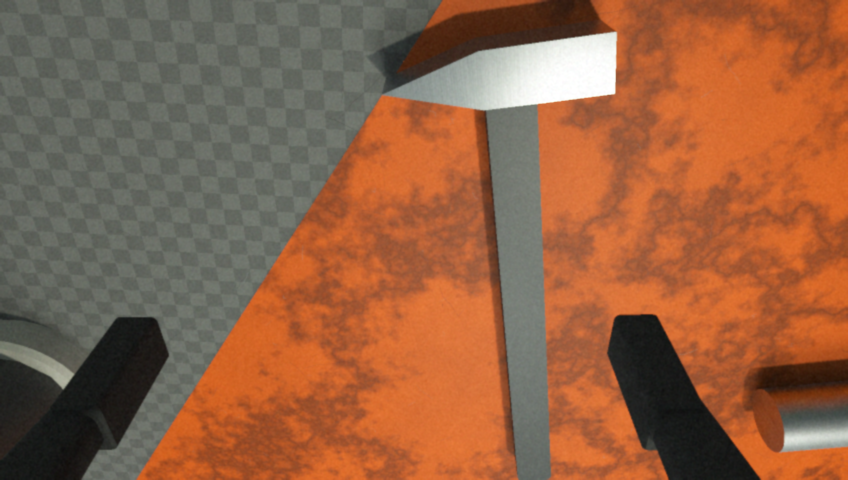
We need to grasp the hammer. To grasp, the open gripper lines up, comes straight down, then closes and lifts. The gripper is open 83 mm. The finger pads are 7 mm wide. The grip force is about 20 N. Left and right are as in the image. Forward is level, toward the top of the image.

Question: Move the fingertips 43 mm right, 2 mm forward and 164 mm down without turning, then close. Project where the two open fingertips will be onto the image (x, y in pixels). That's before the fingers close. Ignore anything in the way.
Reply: (417, 79) and (611, 76)

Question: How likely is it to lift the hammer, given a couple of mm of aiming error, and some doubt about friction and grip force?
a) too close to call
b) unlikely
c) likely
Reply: b
